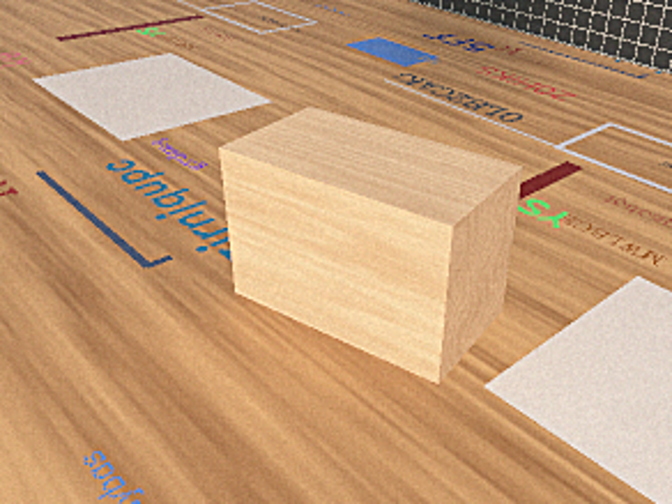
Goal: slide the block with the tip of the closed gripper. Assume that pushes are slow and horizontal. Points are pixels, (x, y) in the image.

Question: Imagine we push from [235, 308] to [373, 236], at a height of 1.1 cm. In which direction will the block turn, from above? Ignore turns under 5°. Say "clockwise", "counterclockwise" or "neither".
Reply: clockwise
